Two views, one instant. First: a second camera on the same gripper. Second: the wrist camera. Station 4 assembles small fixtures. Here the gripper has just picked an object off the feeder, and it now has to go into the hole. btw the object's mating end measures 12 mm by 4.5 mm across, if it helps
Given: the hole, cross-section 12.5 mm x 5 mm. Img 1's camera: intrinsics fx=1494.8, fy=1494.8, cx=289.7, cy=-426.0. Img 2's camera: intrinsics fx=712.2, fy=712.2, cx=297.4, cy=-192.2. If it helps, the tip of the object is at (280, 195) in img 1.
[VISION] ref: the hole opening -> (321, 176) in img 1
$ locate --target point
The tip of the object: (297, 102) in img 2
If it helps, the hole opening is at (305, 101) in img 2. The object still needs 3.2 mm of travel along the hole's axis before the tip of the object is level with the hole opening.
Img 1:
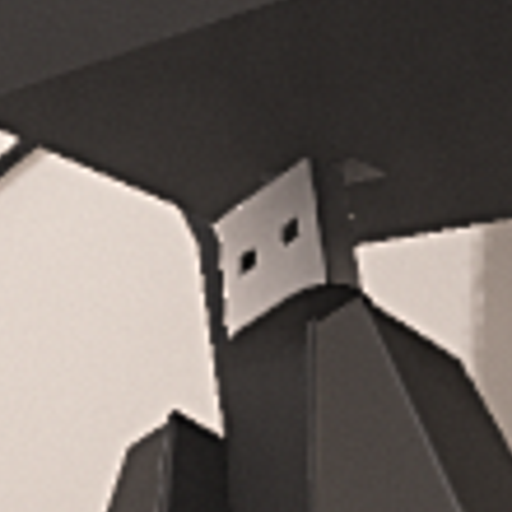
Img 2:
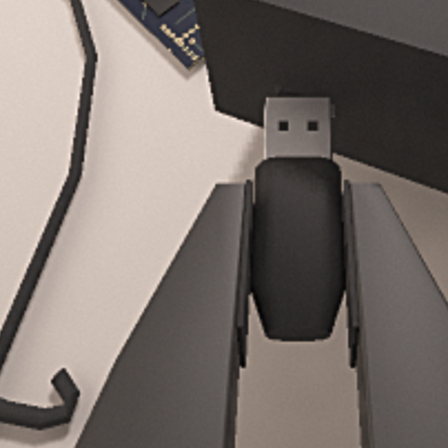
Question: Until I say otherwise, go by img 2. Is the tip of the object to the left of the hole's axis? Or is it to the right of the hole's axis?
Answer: Left

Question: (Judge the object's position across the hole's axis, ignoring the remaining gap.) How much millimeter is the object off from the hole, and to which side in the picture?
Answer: 1.1 mm to the left

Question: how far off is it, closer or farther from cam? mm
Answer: closer, 4.3 mm

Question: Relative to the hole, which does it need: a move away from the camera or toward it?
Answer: away
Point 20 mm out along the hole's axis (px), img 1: (288, 417)
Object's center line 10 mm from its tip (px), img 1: (293, 302)
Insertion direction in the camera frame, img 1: [0.15, -0.76, 0.64]
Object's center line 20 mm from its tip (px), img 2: (297, 215)
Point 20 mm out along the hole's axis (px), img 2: (264, 201)
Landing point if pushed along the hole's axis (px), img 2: (303, 88)
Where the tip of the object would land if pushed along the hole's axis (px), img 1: (285, 159)

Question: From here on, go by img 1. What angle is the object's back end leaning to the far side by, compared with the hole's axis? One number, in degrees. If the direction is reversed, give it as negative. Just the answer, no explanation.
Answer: -16

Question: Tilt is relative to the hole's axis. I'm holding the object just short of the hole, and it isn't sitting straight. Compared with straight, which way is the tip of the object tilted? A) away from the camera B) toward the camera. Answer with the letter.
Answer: A
